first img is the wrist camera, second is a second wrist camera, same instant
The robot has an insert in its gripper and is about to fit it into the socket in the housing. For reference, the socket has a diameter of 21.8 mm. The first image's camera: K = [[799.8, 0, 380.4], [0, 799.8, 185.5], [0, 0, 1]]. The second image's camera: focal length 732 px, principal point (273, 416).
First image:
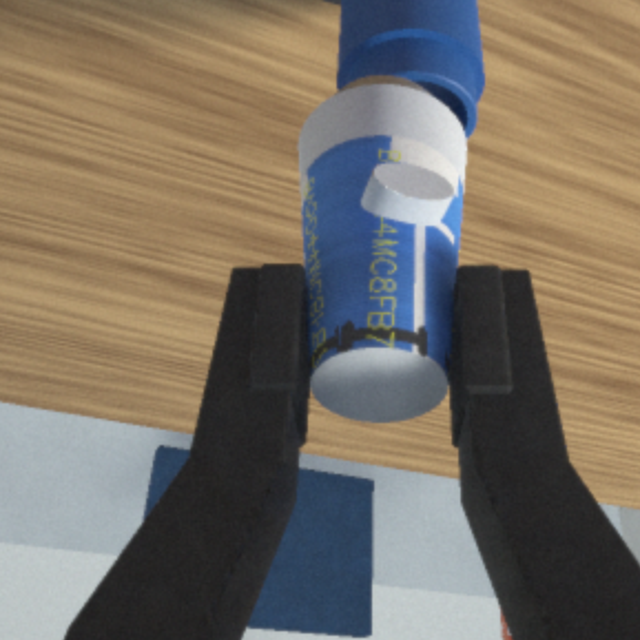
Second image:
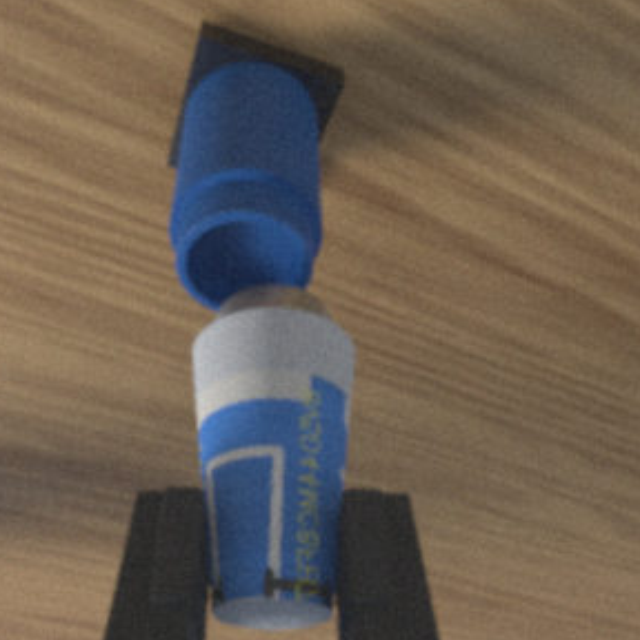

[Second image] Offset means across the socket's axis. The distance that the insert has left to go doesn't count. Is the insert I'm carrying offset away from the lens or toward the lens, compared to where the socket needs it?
It's offset away from the lens.

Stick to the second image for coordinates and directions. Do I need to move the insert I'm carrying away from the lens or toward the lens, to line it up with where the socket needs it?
I need to move it toward the lens.

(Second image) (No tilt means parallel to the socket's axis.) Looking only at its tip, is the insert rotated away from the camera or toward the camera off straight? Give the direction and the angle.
Toward the camera, 8°
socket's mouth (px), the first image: (411, 120)
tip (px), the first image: (382, 120)
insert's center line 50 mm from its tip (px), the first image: (379, 354)
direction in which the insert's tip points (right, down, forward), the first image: [0.01, -0.70, 0.72]
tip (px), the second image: (273, 319)
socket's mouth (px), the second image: (244, 269)
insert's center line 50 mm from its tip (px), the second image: (272, 581)
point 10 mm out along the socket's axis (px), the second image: (242, 306)
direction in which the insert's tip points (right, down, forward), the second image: [0.00, -0.87, 0.49]
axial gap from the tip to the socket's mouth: 6 mm
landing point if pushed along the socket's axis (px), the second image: (274, 296)
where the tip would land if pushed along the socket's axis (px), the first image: (383, 95)
